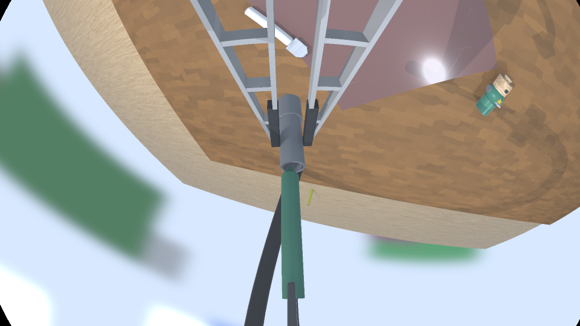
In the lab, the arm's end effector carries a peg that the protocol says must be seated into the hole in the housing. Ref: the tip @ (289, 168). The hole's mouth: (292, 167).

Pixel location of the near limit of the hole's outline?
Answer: (292, 162)
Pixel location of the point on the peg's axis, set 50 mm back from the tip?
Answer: (291, 234)
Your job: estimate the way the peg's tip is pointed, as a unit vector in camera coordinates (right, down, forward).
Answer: [-0.03, -0.79, 0.61]
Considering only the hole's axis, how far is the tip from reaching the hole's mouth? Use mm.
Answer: 0 mm
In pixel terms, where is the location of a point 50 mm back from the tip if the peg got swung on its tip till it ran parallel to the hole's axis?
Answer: (293, 236)
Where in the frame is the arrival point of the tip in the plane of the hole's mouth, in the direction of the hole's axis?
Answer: (289, 167)
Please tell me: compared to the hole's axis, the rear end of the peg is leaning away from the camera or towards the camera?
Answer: Towards
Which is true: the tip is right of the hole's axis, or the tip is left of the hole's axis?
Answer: Left
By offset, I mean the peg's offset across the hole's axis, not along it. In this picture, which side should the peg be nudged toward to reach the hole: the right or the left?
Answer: It should be nudged toward the right.
